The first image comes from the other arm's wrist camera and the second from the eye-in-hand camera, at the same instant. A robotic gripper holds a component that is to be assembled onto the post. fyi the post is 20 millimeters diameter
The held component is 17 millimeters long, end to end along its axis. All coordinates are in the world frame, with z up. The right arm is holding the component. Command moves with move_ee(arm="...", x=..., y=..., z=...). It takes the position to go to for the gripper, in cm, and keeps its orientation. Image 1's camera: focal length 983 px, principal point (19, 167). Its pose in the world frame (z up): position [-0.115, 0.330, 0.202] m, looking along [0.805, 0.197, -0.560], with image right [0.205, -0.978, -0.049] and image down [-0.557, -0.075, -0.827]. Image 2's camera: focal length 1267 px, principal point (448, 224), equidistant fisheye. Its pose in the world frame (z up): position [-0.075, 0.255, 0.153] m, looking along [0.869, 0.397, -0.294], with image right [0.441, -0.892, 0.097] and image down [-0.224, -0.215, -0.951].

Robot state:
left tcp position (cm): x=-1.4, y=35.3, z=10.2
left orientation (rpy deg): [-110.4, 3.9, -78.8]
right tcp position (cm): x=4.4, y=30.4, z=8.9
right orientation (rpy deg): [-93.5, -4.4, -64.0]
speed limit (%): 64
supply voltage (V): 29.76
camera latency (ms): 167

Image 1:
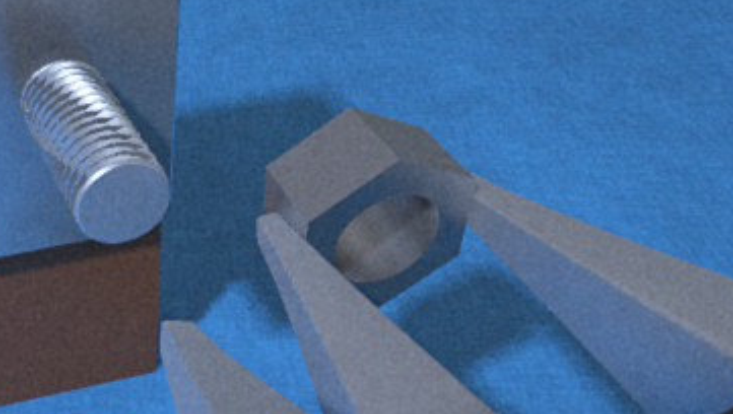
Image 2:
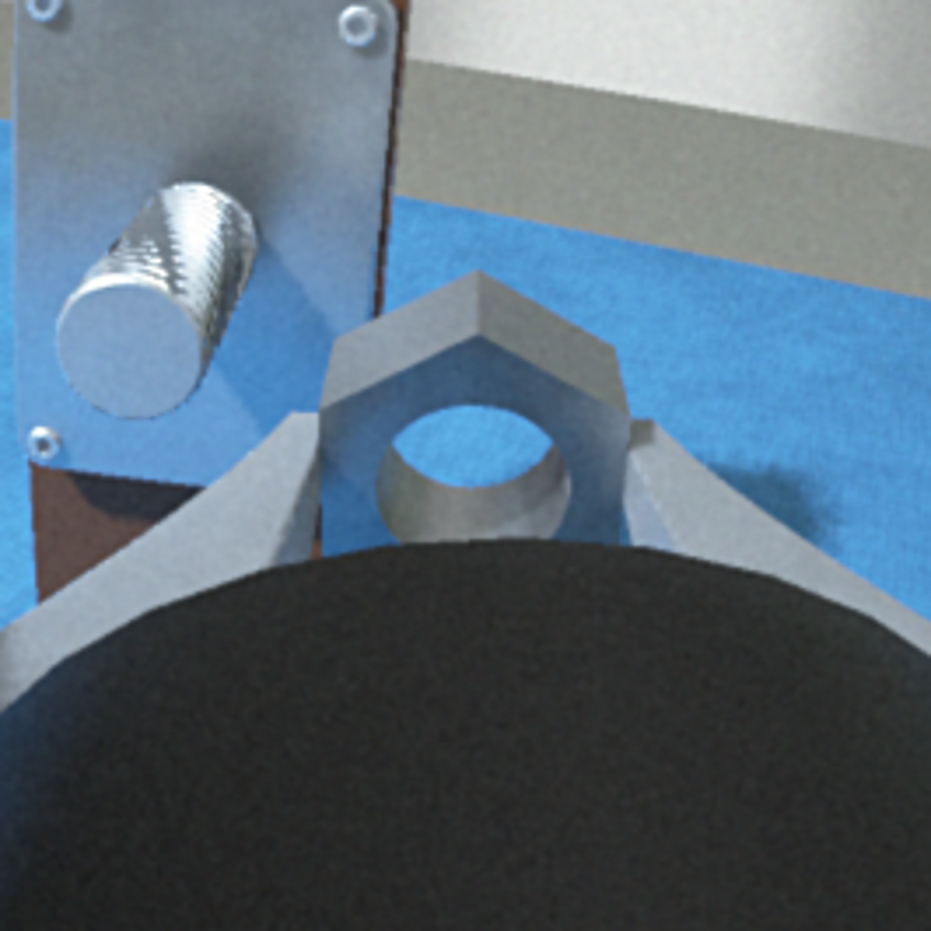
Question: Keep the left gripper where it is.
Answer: move_ee(arm="left", x=-1.4, y=35.3, z=10.2)
